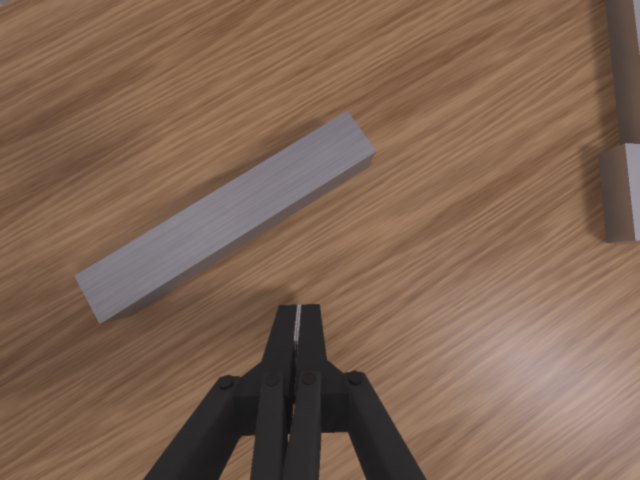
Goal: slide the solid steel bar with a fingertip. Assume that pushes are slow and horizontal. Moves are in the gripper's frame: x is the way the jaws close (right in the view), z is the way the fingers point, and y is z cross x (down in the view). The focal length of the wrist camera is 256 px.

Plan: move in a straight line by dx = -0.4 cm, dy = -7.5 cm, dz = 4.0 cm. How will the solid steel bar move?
It slides, and turns counterclockwise by about 20° (seen from above).

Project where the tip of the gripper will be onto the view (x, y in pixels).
(289, 160)

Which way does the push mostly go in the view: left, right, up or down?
up
